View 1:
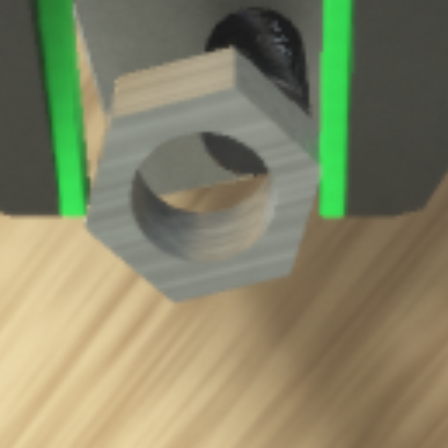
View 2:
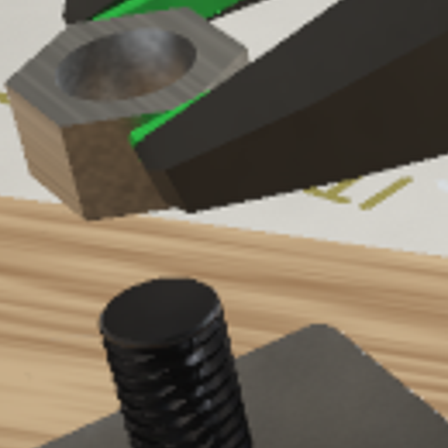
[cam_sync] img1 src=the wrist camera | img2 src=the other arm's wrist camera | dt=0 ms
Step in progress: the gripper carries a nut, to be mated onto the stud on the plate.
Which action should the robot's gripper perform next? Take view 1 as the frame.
Move the nut 4.8 mm right and 2.6 mm farther from the camera. Then push it straight on.
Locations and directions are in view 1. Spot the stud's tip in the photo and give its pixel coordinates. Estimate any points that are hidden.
(253, 126)
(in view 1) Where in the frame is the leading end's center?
(204, 151)
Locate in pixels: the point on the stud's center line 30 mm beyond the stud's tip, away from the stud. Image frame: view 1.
(252, 261)
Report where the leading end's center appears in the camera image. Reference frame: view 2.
(148, 160)
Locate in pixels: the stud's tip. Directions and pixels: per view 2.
(159, 308)
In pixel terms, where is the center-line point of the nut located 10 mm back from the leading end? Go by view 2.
(126, 66)
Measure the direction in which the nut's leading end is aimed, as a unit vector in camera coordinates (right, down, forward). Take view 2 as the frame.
[0.10, 0.79, 0.60]
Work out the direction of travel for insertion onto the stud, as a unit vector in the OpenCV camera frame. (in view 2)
[0.10, 0.81, 0.58]
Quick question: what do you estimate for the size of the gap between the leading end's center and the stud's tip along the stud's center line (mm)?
13.0 mm
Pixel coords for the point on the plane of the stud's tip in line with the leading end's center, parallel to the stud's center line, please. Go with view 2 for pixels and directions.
(176, 276)
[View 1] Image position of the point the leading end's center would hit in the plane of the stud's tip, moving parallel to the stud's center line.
(208, 100)
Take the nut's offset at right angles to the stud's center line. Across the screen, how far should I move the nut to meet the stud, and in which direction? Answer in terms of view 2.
2.3 mm to the left
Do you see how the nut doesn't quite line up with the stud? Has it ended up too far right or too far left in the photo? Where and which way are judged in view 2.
It's ended up too far right.
